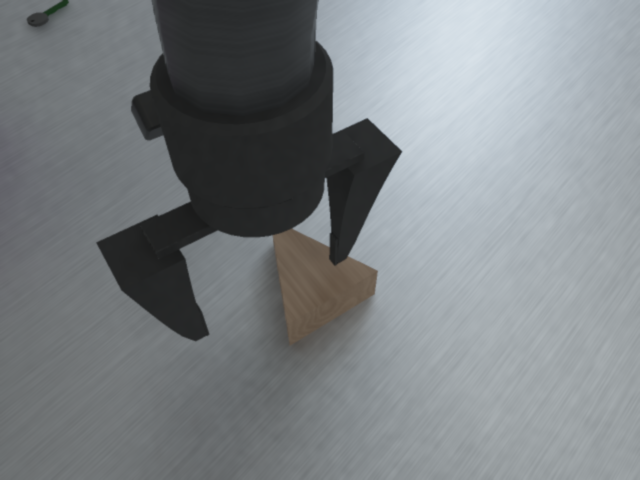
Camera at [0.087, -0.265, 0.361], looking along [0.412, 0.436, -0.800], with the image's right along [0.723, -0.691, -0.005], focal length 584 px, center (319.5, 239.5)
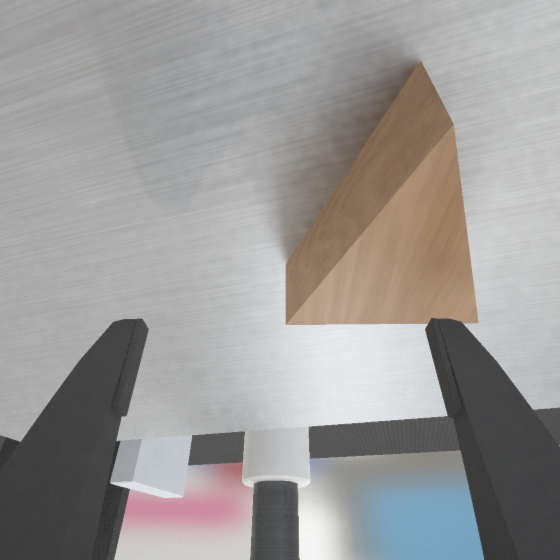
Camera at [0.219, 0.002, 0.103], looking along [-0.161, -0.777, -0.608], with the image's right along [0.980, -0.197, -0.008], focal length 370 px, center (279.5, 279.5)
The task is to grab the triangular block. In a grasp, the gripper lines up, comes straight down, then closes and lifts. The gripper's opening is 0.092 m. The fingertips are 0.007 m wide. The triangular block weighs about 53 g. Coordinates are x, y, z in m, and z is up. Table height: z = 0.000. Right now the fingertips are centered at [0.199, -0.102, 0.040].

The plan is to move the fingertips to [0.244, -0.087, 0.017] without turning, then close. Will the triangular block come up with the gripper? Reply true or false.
true
